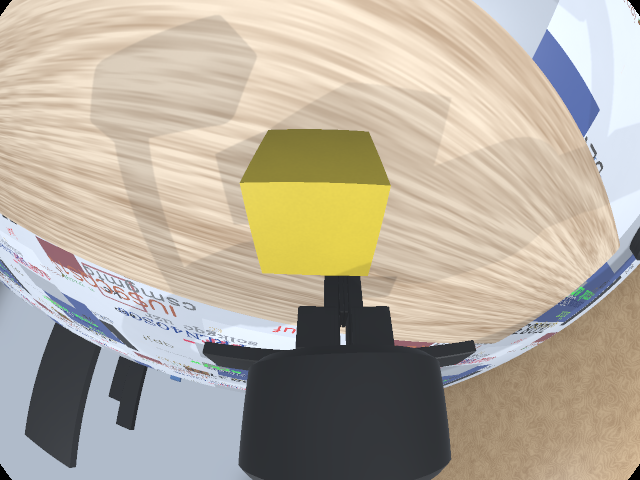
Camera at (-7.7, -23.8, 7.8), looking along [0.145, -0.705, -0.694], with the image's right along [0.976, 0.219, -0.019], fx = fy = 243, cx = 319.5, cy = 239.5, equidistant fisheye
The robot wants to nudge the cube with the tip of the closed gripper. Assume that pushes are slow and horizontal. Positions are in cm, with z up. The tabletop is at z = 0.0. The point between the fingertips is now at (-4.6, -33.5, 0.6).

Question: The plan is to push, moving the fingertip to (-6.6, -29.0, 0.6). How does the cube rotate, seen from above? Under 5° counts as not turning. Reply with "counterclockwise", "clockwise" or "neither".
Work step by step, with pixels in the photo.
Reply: The push goes from (340, 276) to (321, 201).
In the photo, it goes mostly up.
The center of mass is at (316, 198). Projected to the push's height, it's at (317, 180).
The push's line passes through the center of mass.
Pushing up, through the center of mass, slides it with almost no turn.
Answer: neither

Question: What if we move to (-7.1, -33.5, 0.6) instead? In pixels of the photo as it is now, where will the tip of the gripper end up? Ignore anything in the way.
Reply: (293, 269)
